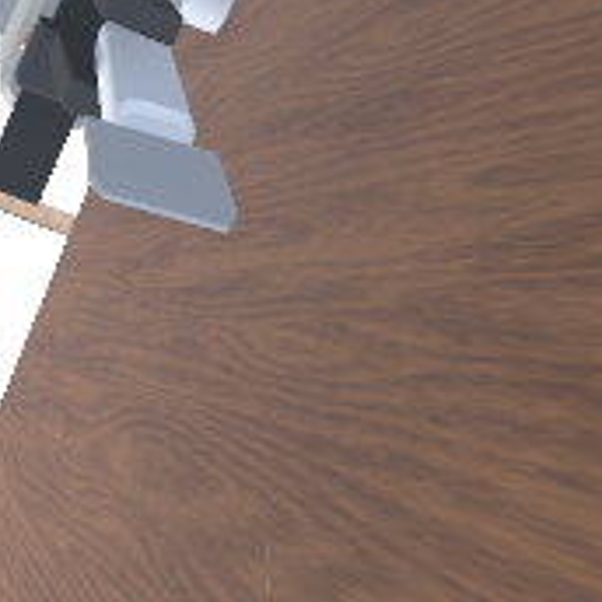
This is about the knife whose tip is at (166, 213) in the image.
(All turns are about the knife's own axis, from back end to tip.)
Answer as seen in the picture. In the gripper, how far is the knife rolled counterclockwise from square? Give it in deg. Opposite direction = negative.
+5.8
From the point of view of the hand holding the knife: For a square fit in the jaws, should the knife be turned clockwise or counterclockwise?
counterclockwise
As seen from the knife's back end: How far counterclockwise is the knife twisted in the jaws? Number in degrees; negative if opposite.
-5.8
